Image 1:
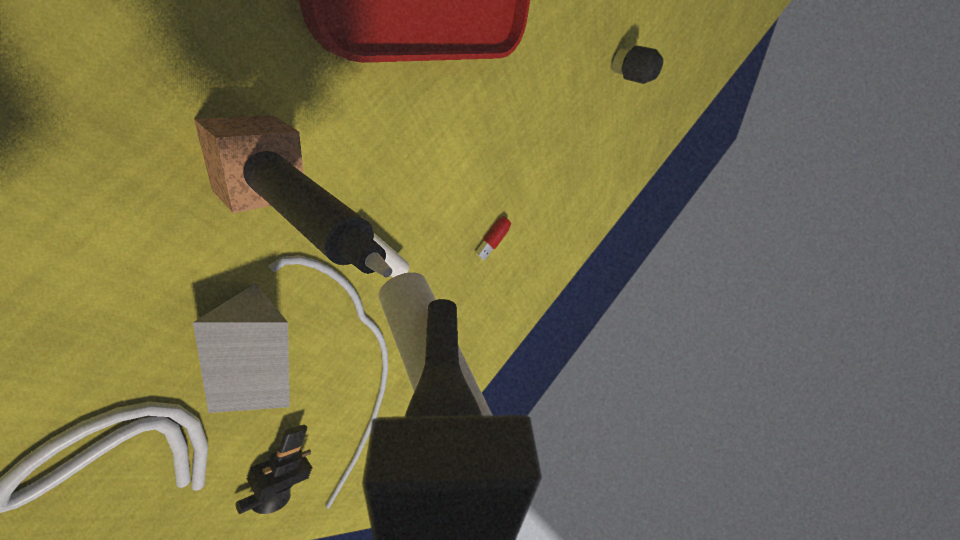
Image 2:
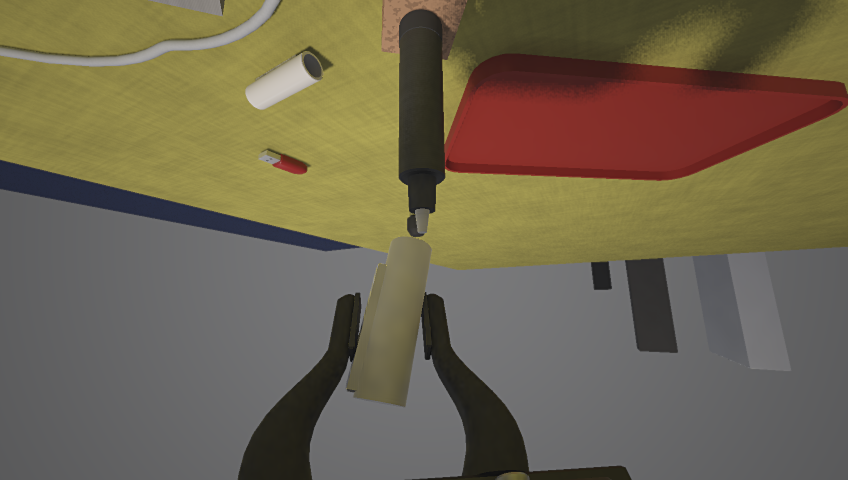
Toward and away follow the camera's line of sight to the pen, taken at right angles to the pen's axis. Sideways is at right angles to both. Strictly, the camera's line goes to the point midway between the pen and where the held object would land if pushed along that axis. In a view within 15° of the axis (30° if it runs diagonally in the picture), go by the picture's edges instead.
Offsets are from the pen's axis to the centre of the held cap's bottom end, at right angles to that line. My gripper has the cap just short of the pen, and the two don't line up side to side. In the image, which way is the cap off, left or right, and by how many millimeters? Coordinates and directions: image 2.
Left, 4 mm

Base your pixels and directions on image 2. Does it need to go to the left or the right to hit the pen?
right

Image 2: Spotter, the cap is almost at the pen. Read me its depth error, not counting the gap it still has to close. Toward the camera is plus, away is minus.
-1 mm

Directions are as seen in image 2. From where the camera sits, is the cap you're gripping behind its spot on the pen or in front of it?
Behind

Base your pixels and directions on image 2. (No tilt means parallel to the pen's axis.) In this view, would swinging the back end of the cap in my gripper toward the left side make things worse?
Yes

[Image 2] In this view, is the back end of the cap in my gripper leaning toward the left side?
Yes

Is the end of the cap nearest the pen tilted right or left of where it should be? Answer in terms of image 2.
right

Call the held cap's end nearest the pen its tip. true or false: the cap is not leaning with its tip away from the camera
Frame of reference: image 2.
false
